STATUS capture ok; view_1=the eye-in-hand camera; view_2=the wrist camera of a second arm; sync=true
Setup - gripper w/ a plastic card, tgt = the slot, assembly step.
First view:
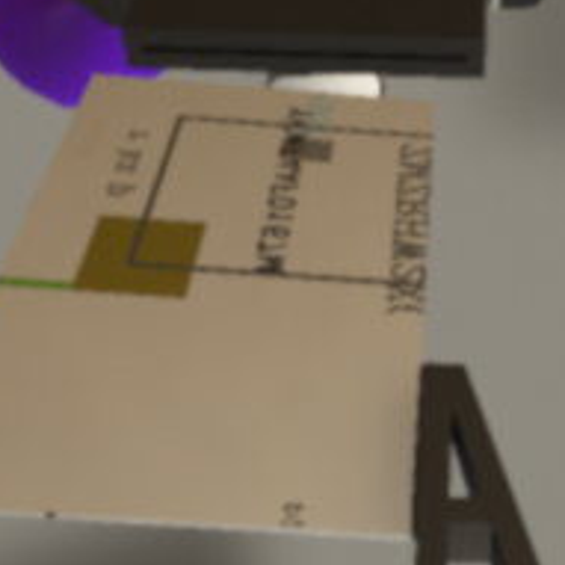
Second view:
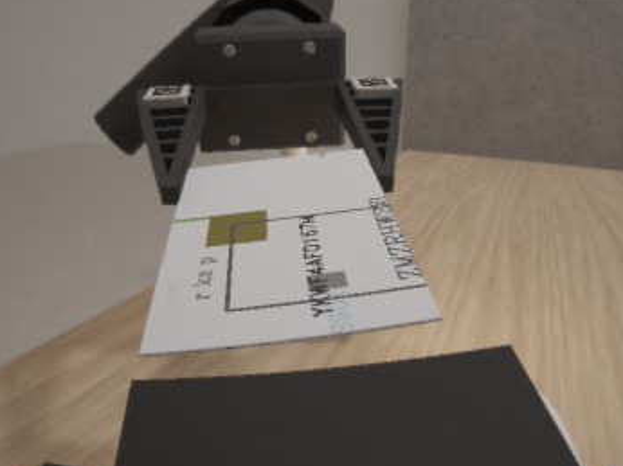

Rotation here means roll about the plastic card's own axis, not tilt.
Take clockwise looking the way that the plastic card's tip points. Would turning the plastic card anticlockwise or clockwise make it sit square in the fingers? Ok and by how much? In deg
Anticlockwise, 4 deg
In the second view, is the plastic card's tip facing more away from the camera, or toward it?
Toward
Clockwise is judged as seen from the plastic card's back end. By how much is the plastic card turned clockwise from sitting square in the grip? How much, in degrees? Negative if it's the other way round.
4
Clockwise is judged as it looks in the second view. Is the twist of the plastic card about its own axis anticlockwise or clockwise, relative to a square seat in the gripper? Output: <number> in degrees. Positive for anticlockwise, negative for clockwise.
4
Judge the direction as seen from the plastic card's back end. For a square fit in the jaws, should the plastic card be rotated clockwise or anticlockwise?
Anticlockwise
